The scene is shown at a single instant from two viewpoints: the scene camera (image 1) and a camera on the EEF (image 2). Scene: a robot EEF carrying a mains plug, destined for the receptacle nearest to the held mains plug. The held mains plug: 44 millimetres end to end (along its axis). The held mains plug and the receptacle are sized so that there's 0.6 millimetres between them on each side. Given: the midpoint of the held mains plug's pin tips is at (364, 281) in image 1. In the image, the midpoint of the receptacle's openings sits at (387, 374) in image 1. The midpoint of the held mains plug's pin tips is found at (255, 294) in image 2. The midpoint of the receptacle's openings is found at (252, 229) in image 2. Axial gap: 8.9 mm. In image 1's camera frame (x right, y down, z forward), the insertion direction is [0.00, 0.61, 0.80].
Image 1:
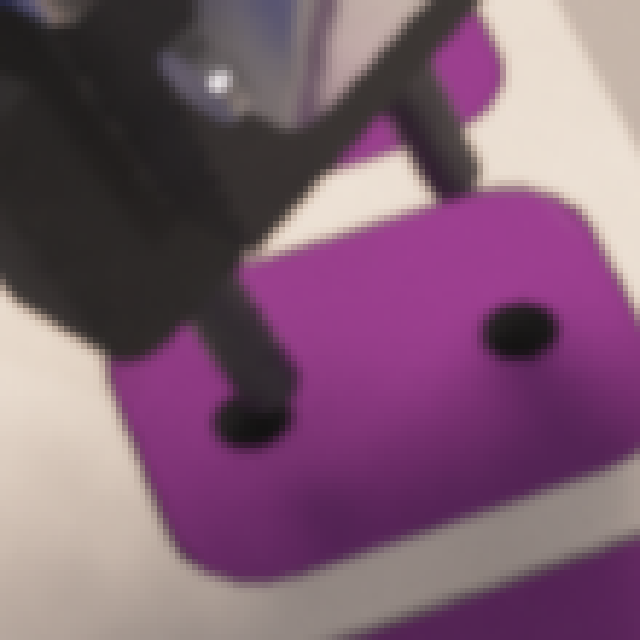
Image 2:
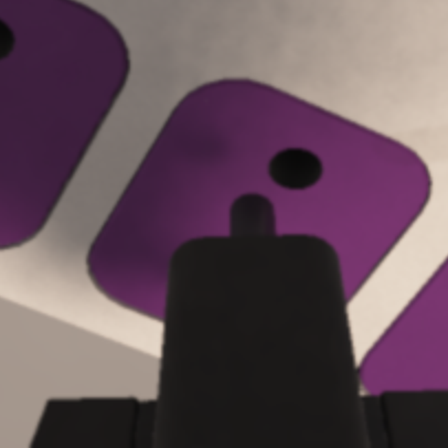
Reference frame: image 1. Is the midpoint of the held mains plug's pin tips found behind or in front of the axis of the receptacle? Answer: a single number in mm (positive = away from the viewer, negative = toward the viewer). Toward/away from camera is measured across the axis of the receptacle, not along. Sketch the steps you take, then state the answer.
Image 1: tip at (364, 281), receptacle at (387, 374)
Image 2: tip at (255, 294), receptacle at (252, 229)
Let g be the gap along the axis, d the offset away from image 1's camera, and s the offset to the right in image 1
s ≈ -0.2 mm
In image 1 it looks 6.3 mm out along the axis: 0.67 g + 0.74 d = 6.3
In image 2 it looks 0.5 mm across the axis (right is positive): 0.82 d - 0.57 s = 0.5
Solving: g = 8.9 mm, d = 0.5 mm
So: 0.5

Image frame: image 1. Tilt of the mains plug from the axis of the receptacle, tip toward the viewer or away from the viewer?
Away

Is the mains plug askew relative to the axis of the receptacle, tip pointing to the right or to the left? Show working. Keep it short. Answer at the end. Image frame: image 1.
Tip at (364, 281)
10 mm back along its center line: (312, 193)
If it were straight, that would be at (340, 175)
The difference has a component of 31.5 px to the left
At about 15.97 px/mm, that's 31.5 / 15.97 = 2.0 mm
Its tail end leans asin(2.0 / 10) = 12° that way, so its tip points to the right
So: Right

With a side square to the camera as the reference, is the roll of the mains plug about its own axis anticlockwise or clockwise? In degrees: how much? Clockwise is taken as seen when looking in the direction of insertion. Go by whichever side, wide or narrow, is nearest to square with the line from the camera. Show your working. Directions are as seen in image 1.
Across its tip, its midline runs from (250, 411) to (474, 156)
Square to the camera, that would run from (208, 368) to (517, 196)
So it's rolled about 25° anticlockwise
So: Anticlockwise, 25°

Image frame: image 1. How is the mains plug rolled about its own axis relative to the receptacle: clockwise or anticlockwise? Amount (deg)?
Anticlockwise, 29°

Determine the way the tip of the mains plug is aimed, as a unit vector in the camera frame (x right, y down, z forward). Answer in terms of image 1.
[0.17, 0.49, 0.86]

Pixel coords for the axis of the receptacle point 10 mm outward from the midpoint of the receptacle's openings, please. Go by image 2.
(249, 302)

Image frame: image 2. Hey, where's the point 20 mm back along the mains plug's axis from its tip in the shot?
(260, 440)

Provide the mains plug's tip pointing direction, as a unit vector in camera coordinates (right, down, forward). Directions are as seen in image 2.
[0.02, -0.31, 0.95]

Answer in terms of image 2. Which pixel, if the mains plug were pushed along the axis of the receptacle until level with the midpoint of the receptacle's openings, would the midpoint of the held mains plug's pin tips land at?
(257, 230)

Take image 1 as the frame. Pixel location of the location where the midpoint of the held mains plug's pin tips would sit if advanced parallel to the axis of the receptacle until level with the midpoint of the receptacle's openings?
(383, 370)
